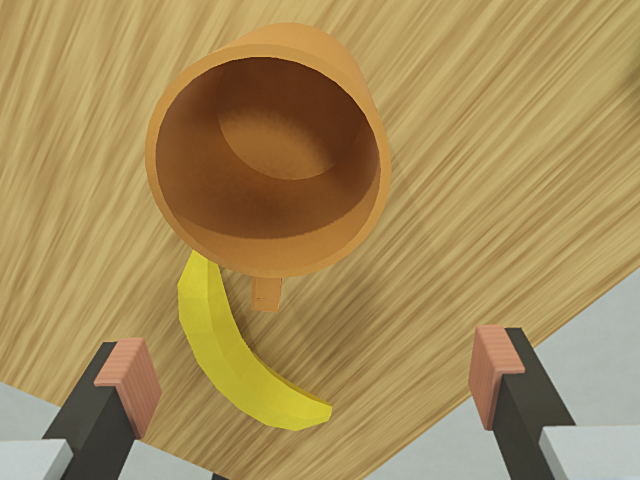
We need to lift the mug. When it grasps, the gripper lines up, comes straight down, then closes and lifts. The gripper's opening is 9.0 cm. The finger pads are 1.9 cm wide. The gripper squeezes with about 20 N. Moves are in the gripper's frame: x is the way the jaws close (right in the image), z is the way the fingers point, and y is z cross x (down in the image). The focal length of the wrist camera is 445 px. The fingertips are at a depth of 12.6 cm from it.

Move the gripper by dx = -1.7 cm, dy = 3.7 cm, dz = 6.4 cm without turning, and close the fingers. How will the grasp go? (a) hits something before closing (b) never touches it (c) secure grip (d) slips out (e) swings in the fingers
c

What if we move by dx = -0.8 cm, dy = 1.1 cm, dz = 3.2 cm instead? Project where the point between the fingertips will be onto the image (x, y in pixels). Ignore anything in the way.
(292, 319)
